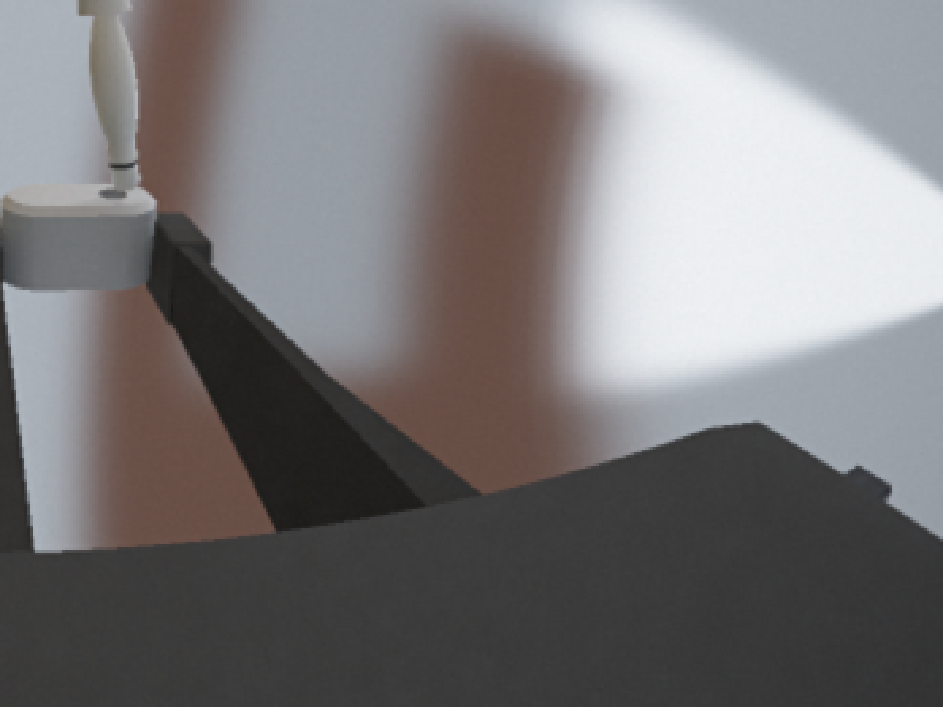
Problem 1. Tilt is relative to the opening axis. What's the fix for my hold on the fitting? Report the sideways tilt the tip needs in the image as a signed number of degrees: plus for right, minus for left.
-10°
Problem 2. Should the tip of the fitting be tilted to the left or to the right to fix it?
The tip should be tilted to the left.
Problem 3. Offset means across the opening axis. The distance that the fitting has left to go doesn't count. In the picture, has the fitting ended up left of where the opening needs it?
No
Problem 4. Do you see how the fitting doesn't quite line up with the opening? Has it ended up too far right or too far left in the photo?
It's ended up too far right.
